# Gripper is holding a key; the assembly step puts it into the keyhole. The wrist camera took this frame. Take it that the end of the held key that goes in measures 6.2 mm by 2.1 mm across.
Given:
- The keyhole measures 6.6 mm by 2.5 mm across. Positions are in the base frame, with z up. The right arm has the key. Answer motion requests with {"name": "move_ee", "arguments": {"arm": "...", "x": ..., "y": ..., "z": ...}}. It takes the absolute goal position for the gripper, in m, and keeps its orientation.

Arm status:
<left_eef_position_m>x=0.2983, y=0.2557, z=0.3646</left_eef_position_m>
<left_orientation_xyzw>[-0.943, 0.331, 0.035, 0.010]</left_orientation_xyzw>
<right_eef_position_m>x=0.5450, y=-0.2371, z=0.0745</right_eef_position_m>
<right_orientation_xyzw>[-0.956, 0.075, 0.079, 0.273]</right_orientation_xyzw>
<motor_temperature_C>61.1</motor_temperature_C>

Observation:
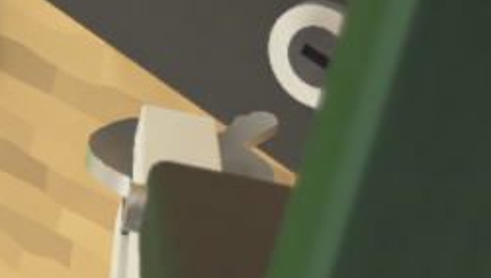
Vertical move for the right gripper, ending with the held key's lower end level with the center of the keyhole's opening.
{"name": "move_ee", "arguments": {"arm": "right", "x": 0.5450, "y": -0.2371, "z": 0.0618}}
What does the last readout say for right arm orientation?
[-0.956, 0.075, 0.079, 0.273]
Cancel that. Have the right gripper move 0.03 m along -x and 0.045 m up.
{"name": "move_ee", "arguments": {"arm": "right", "x": 0.5150, "y": -0.2371, "z": 0.1195}}
